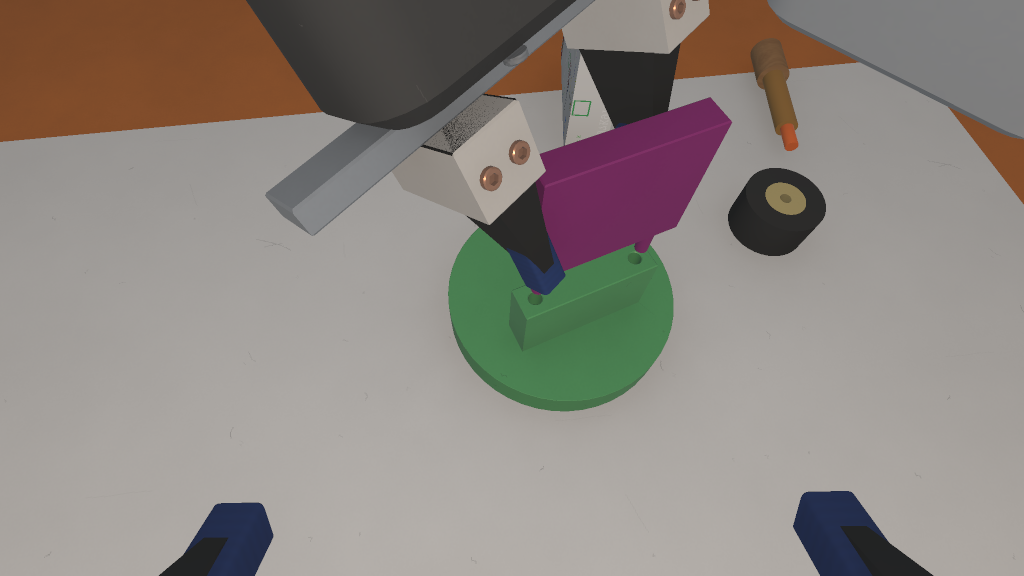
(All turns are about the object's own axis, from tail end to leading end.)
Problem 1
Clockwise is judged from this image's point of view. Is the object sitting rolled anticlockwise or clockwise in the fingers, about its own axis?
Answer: clockwise
